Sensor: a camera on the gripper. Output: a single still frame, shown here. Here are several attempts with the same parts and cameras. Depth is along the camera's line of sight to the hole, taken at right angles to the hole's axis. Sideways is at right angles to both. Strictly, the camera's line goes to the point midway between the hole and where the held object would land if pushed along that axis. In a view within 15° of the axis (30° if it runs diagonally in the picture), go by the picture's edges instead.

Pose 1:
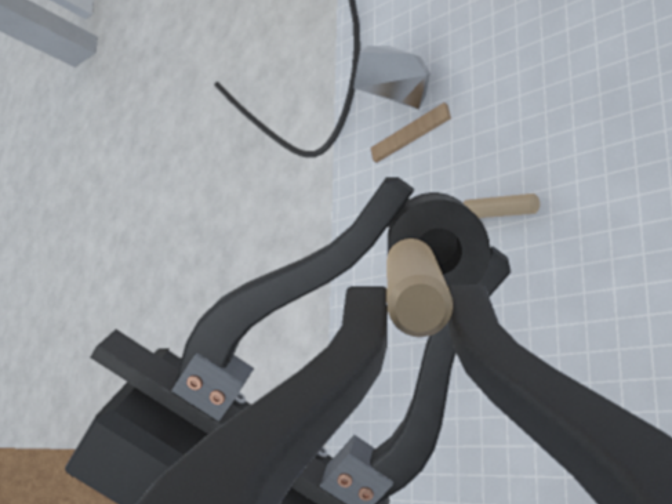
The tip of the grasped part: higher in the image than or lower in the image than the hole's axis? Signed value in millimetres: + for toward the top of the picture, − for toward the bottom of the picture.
-1
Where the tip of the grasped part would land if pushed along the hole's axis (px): [409, 255]

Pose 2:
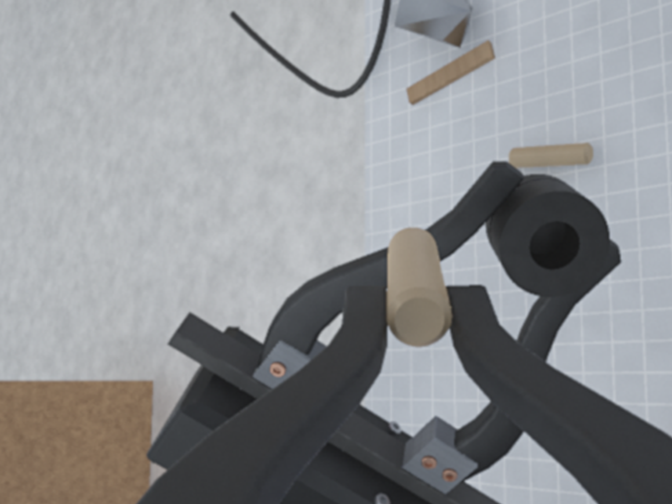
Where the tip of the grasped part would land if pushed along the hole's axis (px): [412, 248]

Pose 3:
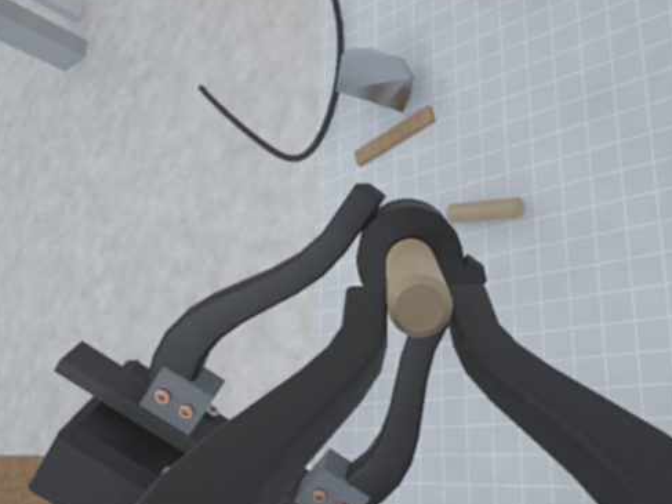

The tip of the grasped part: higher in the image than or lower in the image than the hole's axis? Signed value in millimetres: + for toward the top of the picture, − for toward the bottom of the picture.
0
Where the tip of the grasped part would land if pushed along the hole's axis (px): [409, 260]

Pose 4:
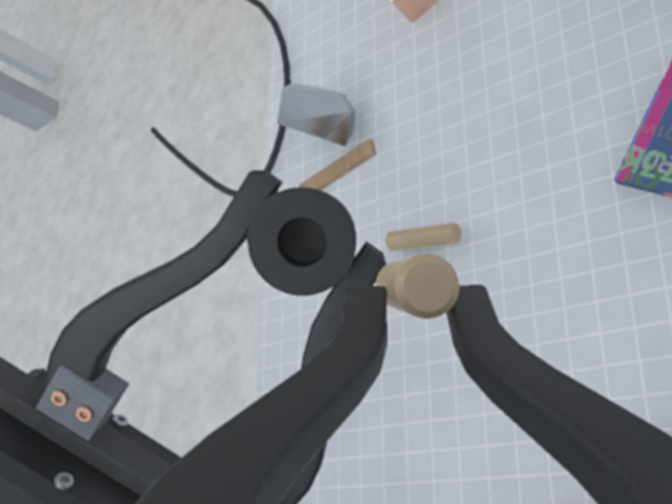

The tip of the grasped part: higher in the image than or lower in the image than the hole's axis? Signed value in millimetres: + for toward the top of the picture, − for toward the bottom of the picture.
-10
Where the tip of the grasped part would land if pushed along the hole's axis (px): [398, 284]
